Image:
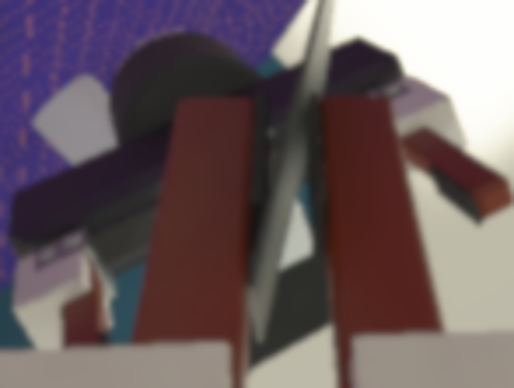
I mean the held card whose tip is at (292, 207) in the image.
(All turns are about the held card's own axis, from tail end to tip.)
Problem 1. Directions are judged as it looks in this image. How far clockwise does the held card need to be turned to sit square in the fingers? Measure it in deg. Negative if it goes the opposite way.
-14

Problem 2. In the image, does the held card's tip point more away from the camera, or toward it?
away
